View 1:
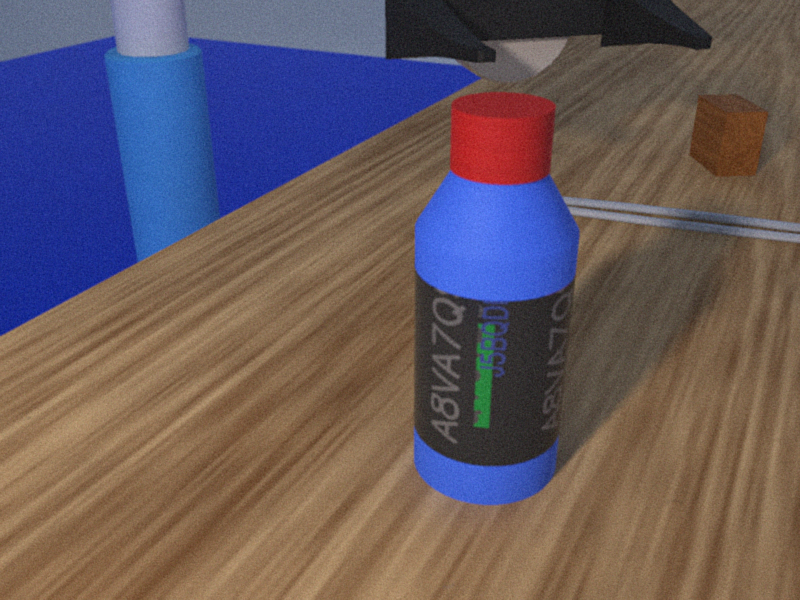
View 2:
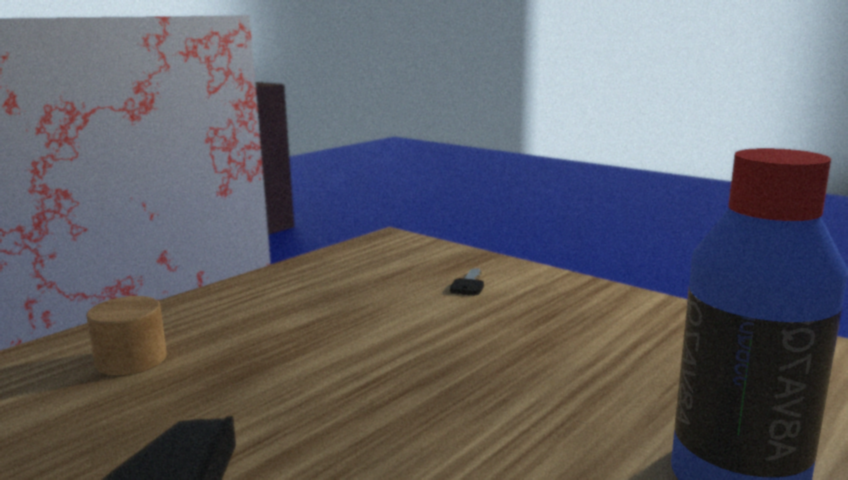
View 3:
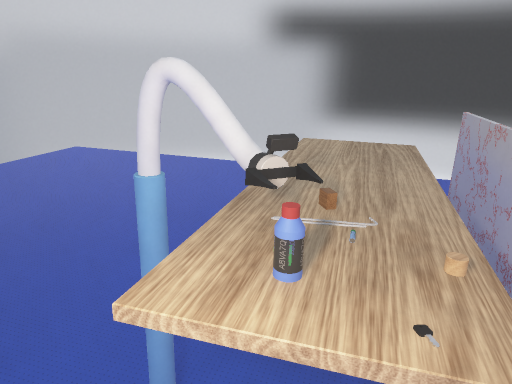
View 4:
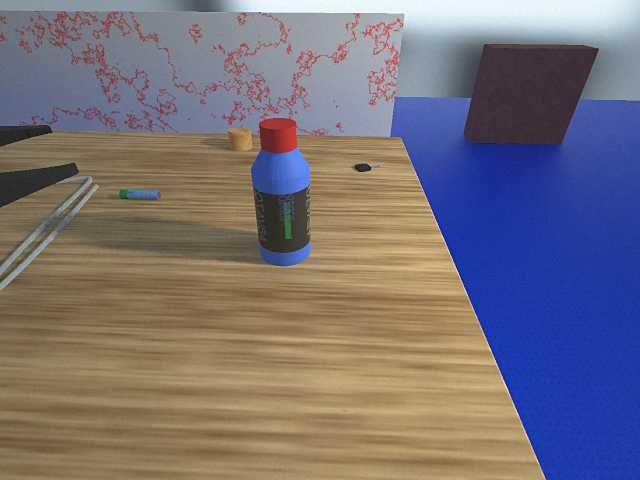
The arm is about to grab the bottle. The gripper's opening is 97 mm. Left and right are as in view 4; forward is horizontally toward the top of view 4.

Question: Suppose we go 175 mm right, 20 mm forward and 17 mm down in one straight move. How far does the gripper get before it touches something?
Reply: All the way
